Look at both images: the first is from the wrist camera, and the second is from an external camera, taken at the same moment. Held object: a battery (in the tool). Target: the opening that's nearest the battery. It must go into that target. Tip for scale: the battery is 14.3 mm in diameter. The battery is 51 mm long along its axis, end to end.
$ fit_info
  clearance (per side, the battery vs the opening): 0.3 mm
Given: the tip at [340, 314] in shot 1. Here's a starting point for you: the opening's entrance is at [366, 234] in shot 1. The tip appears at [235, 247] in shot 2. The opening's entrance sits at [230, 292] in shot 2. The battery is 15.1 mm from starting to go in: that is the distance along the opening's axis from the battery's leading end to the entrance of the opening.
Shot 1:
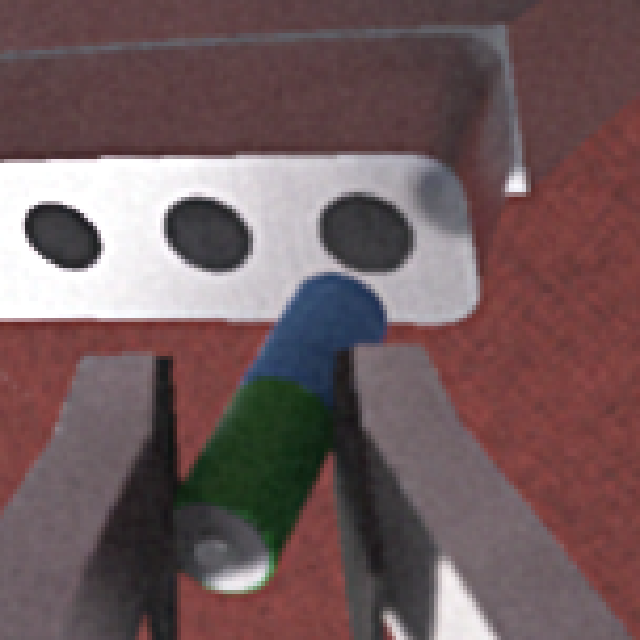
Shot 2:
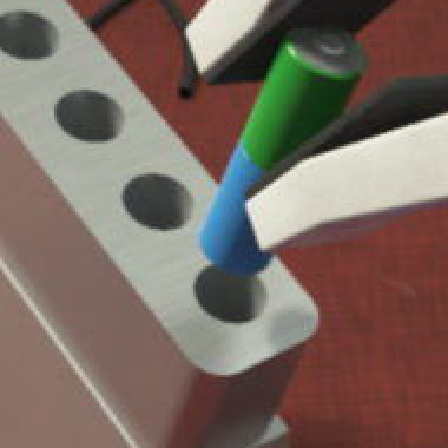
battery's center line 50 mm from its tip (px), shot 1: [215, 548]
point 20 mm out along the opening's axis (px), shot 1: [332, 319]
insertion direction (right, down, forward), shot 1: [0.28, -0.68, 0.68]
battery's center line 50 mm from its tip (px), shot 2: [327, 47]
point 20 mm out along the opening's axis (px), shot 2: [256, 228]
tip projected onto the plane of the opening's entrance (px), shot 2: [216, 295]
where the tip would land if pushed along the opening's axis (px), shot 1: [364, 251]
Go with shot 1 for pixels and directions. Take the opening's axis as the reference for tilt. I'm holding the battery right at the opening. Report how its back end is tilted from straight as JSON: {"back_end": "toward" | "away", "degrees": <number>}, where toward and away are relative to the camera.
{"back_end": "toward", "degrees": 5}
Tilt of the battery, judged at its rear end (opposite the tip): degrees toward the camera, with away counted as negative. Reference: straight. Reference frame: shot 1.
5°
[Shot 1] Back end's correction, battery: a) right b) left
a
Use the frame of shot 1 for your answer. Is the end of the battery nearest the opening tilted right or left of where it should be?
right
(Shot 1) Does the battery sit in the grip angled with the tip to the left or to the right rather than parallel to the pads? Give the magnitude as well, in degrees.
right, 21°
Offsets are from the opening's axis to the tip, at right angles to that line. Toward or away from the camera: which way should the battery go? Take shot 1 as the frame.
Toward the camera
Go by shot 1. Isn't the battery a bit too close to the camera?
No
